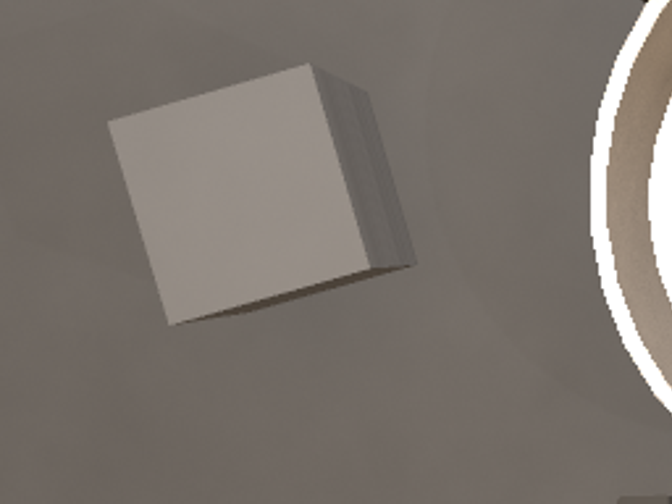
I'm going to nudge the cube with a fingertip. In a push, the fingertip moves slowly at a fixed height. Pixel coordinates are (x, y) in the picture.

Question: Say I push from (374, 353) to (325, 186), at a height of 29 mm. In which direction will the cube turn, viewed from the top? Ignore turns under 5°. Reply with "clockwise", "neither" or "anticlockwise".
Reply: anticlockwise
